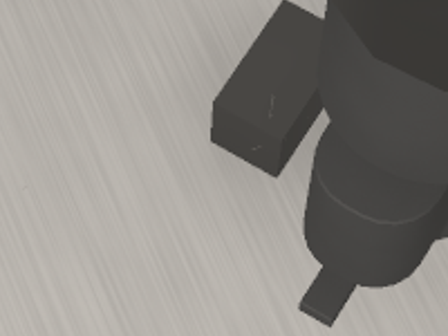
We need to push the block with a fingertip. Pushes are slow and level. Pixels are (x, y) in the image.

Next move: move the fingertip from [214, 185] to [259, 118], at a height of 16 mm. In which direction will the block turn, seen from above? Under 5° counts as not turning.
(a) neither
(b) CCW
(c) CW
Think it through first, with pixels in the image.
In the image, it goes mostly up.
The center of mass is at [280, 88].
The push's line passes through the center of mass.
Pushing up, through the center of mass, slides it with almost no turn.
Answer: a
